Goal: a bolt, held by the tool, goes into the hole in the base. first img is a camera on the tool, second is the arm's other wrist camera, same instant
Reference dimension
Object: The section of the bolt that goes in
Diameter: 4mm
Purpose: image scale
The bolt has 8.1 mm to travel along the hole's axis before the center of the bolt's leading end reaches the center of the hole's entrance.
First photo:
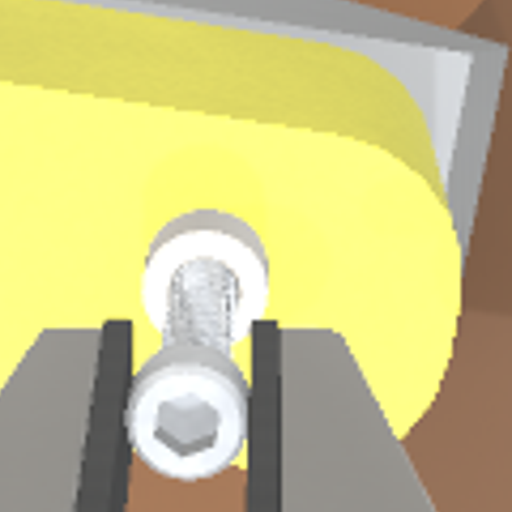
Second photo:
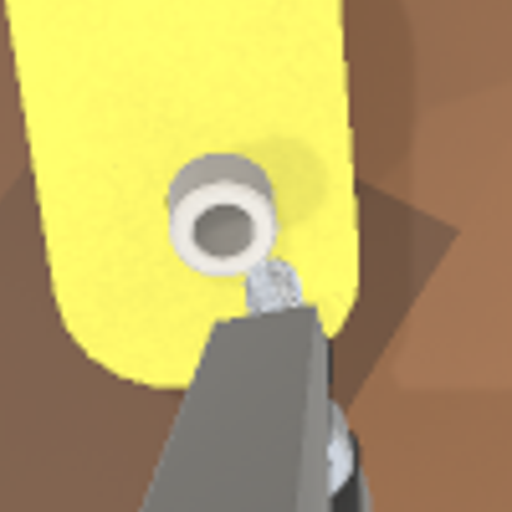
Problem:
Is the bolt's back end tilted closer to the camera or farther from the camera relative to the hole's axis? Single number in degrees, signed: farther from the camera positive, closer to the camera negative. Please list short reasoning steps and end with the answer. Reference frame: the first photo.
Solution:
If it were straight, the bolt would be seen about 18° from end-on
It's seen about 18° from end-on
Its back end leans 18 - 18 = 0°
Final answer: 0
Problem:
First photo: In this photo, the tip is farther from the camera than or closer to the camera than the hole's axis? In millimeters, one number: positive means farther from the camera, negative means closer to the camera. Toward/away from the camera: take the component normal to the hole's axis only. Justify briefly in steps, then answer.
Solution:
The first photo: tip at (204, 289), hole at (204, 293)
The second photo: tip at (271, 281), hole at (224, 233)
Let g be the gap along the axis, d the offset away from the first photo's camera, and s the offset to the right in the first photo
s ≈ 0.0 mm
In the first photo it looks -0.2 mm out along the axis: 0.32 g + 0.95 d = -0.2
In the second photo it looks 3.8 mm out along the axis: 0.49 g + 0.06 d + 0.87 s = 3.8
Solving: g = 8.1 mm, d = -2.9 mm
Final answer: -2.9
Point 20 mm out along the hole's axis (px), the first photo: (193, 409)
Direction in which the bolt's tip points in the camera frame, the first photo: [0.04, -0.34, 0.94]
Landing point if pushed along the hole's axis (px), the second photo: (263, 226)
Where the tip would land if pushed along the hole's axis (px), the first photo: (208, 248)
